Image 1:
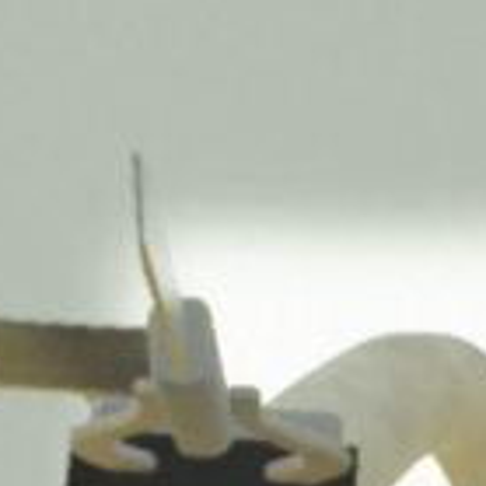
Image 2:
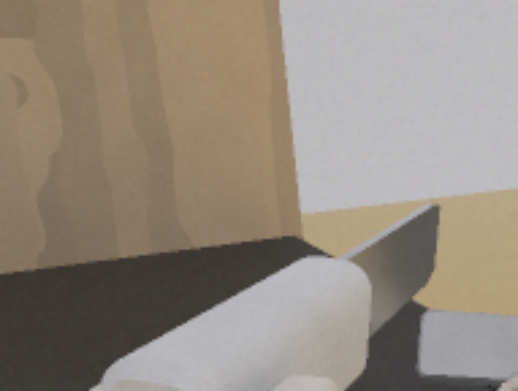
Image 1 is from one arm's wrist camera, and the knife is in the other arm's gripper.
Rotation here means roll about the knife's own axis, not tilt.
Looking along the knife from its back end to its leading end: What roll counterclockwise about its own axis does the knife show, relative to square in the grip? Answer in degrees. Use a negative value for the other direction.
-8

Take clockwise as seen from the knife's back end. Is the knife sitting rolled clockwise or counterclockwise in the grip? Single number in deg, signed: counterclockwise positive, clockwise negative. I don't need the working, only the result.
-8
